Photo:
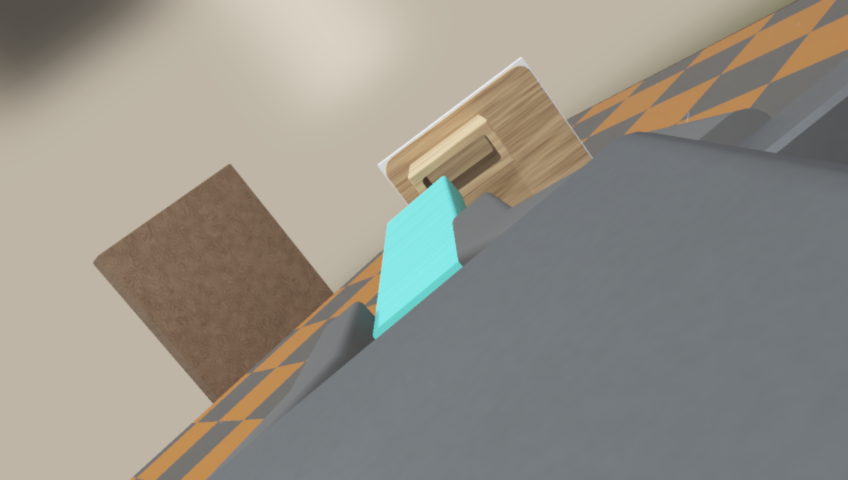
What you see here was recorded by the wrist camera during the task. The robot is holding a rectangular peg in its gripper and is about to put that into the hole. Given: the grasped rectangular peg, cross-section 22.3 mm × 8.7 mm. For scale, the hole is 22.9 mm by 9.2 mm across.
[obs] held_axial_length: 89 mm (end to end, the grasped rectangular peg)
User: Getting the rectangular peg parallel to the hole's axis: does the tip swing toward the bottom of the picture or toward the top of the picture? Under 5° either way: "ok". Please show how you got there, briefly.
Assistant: Tip at (424, 210)
50 mm back along its center line: (429, 255)
If it were straight, that would be at (424, 248)
The difference has a component of 6.5 px toward the bottom of the picture
At about 4.34 px/mm, that's 6.5 / 4.34 = 1.5 mm
Its back end leans asin(1.5 / 50) = 2° that way, so its tip points toward the top of the picture
Answer: ok
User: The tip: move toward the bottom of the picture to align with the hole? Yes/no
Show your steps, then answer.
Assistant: Tip at (424, 210), hole at (461, 169)
Gap along the axis ≈ 4.1 mm
Pushed straight in, it lands at (424, 208)
Its miss has a component of 39.2 px toward the bottom of the picture
Scale that way ≈ 3.39 px/mm
Offset = 39.2 / 3.39 = 11.6 mm
Answer: no
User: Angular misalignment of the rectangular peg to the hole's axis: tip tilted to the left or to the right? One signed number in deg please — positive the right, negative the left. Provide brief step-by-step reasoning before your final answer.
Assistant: Tip at (424, 210)
50 mm back along its center line: (429, 255)
If it were straight, that would be at (424, 248)
The difference has a component of 4.3 px to the right
At about 4.45 px/mm, that's 4.3 / 4.45 = 1.0 mm
Its back end leans asin(1.0 / 50) = 1° that way, so its tip points to the left
Answer: -1
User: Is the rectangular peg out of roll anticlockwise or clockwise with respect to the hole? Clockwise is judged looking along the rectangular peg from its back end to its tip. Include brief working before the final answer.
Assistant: Across its tip, its midline runs from (395, 235) to (454, 185)
Matched to the hole, that would run from (393, 233) to (455, 188)
So it's rolled about 4° anticlockwise
Answer: anticlockwise
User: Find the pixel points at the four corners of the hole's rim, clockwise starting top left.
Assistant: (420, 180), (484, 132), (502, 158), (439, 205)
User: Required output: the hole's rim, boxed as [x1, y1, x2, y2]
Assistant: [420, 132, 502, 205]
